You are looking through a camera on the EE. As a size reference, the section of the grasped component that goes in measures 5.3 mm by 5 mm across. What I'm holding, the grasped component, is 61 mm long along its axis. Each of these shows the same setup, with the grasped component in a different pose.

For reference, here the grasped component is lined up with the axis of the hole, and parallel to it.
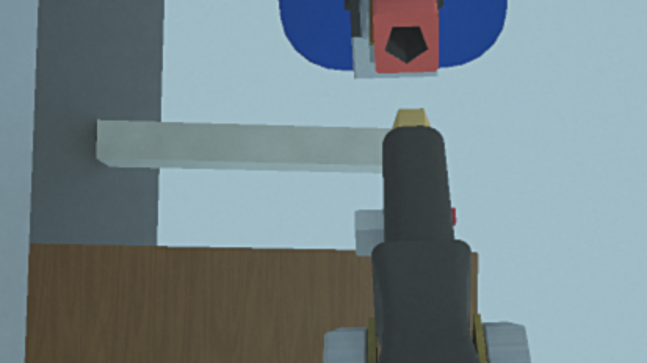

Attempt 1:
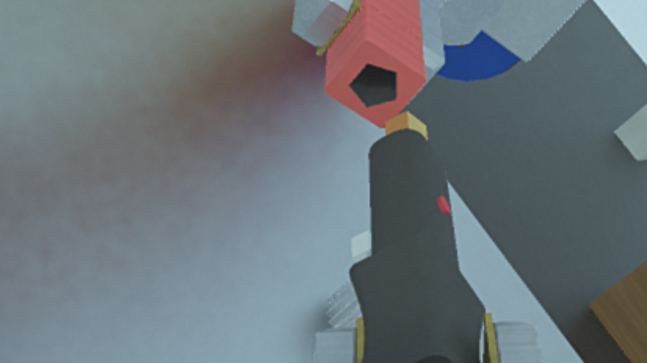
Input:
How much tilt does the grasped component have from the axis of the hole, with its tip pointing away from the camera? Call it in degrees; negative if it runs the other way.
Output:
1

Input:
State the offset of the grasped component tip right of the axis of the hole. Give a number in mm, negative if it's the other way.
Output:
3.5

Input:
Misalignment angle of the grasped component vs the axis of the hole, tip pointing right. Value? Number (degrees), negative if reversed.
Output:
-1

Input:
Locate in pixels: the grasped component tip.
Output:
(404, 128)

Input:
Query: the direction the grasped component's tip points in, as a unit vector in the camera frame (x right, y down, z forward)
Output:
[-0.06, -0.60, 0.80]

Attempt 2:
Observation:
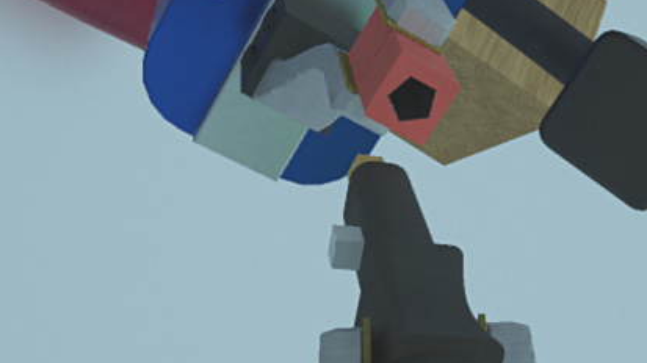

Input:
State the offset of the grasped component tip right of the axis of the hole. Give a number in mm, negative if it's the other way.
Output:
-8.4

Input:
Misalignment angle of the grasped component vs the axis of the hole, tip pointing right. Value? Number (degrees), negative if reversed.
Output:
-1

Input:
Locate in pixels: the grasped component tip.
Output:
(367, 170)

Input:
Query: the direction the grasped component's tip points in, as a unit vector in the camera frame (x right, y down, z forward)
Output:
[-0.17, -0.46, 0.87]

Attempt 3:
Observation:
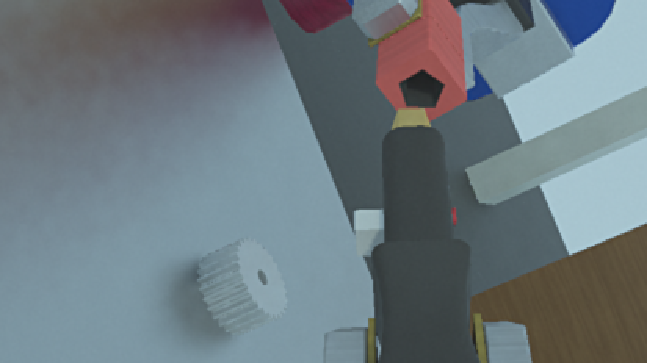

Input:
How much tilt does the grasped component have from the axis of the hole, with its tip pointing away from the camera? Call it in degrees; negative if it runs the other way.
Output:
0

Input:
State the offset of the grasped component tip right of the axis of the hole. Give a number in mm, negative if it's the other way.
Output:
-1.4

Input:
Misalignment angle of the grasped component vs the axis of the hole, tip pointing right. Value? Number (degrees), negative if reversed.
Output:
-2

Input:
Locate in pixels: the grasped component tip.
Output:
(411, 122)

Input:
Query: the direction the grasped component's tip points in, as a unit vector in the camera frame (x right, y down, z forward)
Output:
[-0.04, -0.62, 0.79]

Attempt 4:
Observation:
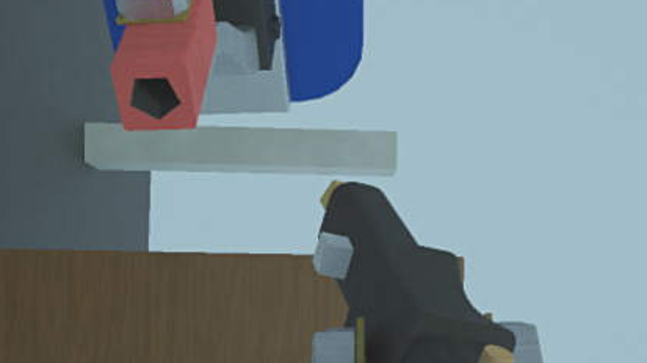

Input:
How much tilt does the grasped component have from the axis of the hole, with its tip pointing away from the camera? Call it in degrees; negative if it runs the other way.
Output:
18

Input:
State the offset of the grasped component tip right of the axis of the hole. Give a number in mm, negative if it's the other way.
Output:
25.0

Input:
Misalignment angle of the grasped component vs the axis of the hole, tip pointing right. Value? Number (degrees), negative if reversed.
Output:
-9

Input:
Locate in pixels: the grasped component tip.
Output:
(339, 197)

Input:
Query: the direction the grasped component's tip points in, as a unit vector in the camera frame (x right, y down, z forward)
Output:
[-0.26, -0.37, 0.89]

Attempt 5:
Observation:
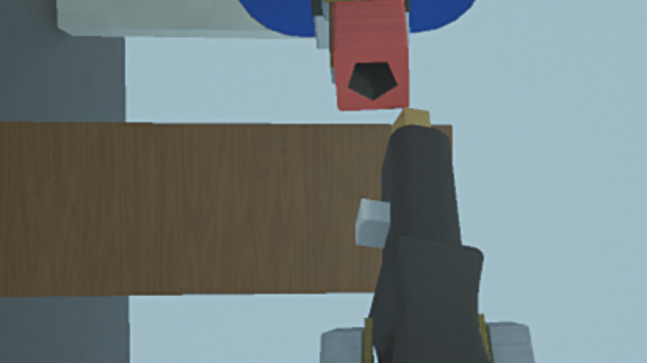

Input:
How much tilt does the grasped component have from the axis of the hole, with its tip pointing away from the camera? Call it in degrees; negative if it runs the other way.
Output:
8

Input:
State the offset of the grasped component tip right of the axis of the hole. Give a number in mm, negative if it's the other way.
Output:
4.7

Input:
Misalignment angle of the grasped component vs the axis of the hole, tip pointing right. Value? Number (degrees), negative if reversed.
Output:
1

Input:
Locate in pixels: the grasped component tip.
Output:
(412, 122)

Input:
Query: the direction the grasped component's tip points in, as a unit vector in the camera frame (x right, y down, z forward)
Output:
[-0.04, -0.62, 0.79]

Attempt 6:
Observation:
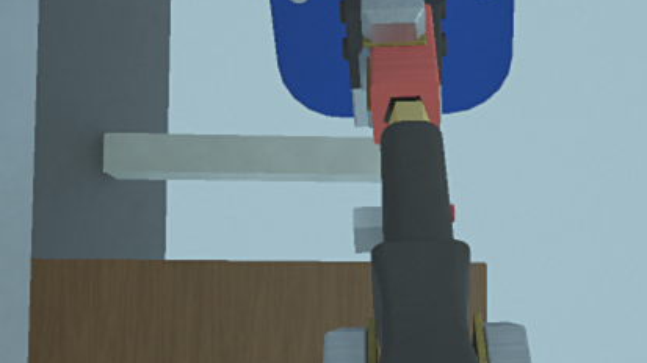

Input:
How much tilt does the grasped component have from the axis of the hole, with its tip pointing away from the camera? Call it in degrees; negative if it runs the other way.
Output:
-2

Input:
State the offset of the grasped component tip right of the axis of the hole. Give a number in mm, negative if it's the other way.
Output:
0.4

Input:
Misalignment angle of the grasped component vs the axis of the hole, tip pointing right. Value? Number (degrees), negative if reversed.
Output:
0

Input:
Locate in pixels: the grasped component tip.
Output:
(409, 115)

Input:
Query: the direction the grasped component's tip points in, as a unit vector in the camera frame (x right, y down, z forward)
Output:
[-0.05, -0.64, 0.77]

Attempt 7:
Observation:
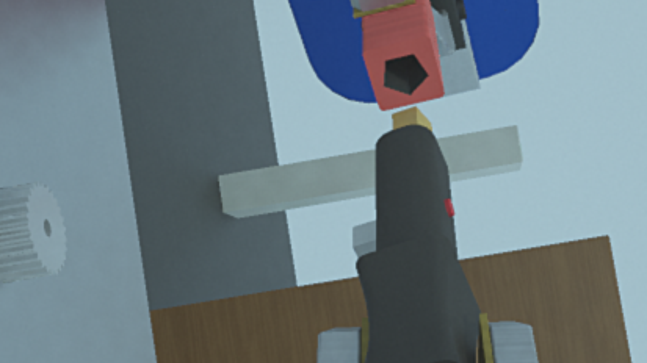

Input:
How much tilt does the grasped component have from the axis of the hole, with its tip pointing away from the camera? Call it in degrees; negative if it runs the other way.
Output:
-1

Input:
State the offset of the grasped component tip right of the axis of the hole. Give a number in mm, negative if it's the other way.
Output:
0.2

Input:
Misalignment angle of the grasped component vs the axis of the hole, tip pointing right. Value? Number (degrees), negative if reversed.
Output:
1

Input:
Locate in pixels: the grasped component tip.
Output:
(409, 123)

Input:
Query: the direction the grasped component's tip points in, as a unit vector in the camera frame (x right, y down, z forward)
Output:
[-0.04, -0.62, 0.79]
